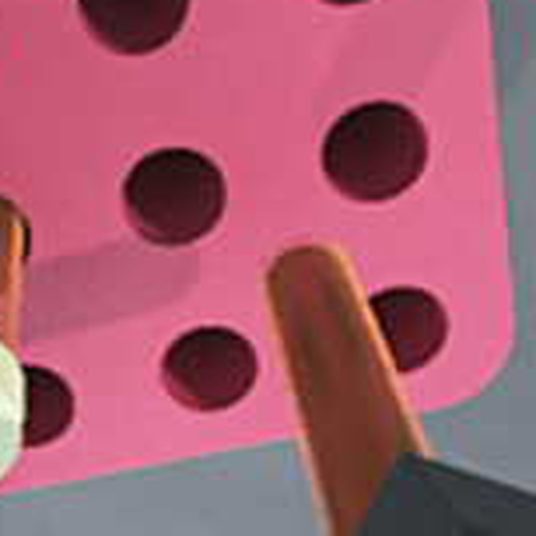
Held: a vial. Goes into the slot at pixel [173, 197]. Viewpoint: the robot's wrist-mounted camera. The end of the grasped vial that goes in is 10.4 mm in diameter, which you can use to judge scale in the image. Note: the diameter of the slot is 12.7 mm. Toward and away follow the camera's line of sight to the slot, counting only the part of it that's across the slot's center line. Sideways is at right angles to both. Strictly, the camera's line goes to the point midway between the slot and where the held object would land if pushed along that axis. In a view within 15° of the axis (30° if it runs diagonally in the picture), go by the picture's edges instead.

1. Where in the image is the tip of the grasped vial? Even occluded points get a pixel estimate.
[303, 273]
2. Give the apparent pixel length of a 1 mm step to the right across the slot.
8.4
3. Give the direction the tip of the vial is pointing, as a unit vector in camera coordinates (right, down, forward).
[0.04, -0.48, 0.88]
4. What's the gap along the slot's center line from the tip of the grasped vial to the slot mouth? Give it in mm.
11.0 mm
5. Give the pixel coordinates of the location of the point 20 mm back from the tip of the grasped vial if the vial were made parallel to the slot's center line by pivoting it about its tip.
[339, 354]
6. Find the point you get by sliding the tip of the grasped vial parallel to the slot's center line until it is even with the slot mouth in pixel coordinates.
[287, 237]
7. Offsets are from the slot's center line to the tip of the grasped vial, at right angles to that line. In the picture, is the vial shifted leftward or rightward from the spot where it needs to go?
It's shifted rightward.
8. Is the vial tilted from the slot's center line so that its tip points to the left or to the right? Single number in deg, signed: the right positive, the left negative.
2
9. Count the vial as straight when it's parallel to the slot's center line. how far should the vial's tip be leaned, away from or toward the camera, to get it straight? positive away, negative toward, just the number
+2°
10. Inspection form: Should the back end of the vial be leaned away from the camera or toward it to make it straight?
The back end should be leaned 2° toward the camera.
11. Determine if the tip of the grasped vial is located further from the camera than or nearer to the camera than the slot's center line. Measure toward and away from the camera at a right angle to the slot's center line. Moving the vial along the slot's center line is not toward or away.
further
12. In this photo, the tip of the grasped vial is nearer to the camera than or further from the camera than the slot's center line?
further
